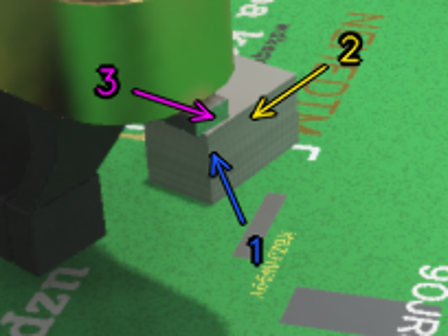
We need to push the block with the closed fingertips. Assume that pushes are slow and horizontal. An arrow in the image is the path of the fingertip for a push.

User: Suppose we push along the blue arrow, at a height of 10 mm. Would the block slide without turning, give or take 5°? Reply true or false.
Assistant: false
